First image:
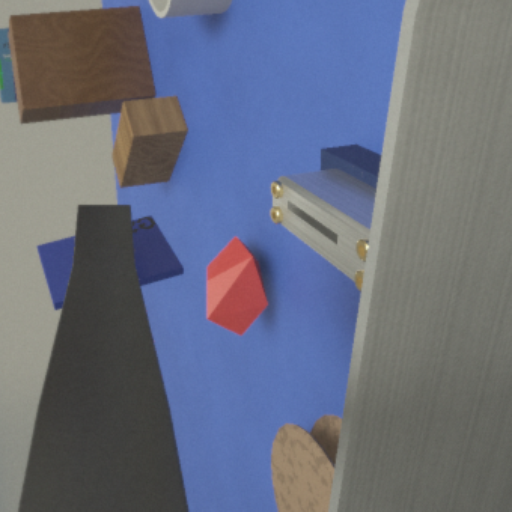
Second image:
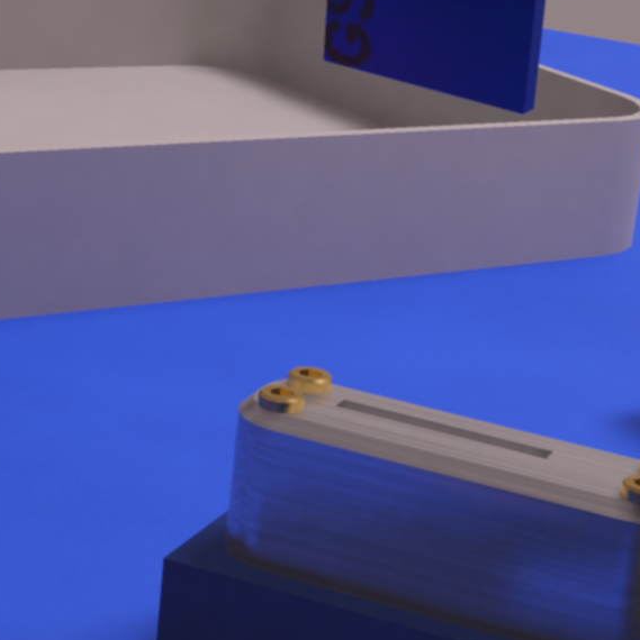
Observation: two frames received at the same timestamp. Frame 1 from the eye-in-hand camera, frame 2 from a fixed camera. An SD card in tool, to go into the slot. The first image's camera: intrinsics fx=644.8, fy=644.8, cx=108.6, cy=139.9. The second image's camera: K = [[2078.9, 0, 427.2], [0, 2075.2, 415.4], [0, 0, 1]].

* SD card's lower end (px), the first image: (166, 242)
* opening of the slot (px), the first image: (310, 220)
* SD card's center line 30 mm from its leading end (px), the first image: (53, 274)
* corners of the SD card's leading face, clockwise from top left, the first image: (151, 215), (183, 266), (184, 273), (152, 221)
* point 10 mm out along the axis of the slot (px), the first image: (275, 226)
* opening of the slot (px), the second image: (443, 428)
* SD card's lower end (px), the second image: (426, 85)
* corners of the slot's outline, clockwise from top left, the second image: (335, 406), (344, 399), (553, 451), (546, 458)
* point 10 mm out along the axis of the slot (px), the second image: (454, 341)
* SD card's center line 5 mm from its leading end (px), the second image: (430, 37)
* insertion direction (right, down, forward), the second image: [-0.12, 0.93, 0.35]
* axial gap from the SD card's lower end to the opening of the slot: 37.1 mm
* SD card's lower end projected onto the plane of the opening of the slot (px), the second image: (384, 423)
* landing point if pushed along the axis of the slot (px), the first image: (299, 222)
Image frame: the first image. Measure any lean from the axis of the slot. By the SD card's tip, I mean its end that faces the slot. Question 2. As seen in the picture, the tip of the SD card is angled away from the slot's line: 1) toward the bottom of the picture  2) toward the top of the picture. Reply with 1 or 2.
2
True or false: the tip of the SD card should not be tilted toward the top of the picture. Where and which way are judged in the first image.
True
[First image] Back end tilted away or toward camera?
away
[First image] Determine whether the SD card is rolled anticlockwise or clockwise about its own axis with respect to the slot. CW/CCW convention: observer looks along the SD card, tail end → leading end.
clockwise
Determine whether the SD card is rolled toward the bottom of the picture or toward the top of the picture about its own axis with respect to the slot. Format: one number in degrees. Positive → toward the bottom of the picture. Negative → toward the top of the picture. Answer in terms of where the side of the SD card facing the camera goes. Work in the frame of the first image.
+10
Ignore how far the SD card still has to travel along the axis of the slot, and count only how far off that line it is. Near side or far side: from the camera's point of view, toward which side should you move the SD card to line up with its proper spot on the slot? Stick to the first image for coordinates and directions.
Near side
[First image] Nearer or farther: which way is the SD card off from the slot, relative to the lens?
Farther
